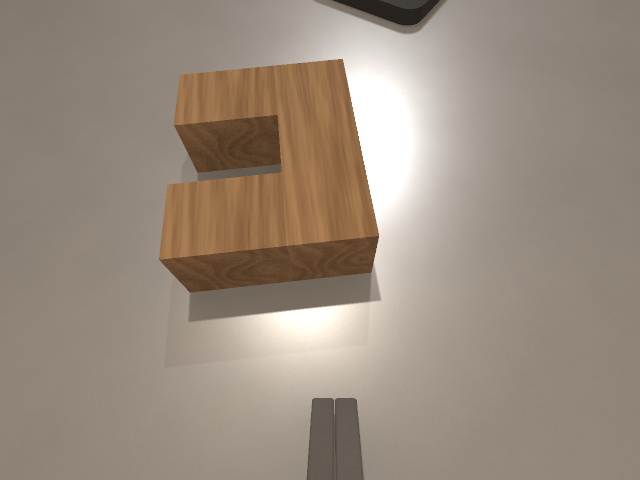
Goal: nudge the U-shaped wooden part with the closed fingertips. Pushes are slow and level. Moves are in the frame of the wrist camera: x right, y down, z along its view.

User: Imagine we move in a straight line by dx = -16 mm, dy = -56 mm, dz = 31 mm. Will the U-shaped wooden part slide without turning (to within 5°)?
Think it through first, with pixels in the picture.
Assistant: The push goes from [334, 410] to [289, 221].
In the picture, it goes mostly up.
The center of mass is at [279, 168]. Projected to the push's height, it's at [282, 183].
The push's line passes through the center of mass.
Pushing up, through the center of mass, slides it with almost no turn.
Answer: Yes.

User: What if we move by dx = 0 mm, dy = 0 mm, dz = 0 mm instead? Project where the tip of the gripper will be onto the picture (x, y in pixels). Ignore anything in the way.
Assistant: [334, 410]

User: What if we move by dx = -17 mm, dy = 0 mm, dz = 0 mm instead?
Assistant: [275, 410]

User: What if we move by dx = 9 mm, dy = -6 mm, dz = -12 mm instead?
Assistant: [371, 405]

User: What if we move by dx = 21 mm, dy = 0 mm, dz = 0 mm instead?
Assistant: [406, 410]
